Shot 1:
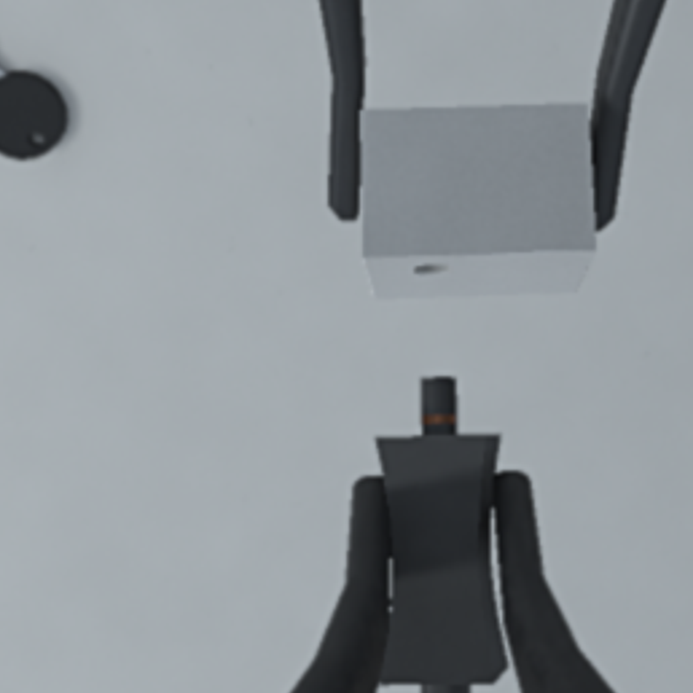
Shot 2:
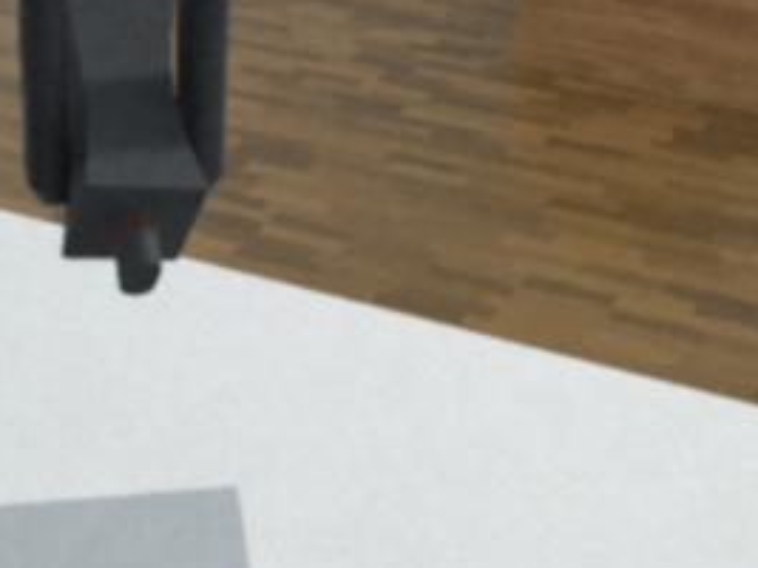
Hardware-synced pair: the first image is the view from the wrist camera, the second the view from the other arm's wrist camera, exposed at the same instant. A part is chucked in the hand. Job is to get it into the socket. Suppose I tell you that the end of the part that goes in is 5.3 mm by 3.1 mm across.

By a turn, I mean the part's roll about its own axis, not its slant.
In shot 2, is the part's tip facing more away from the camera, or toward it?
Toward
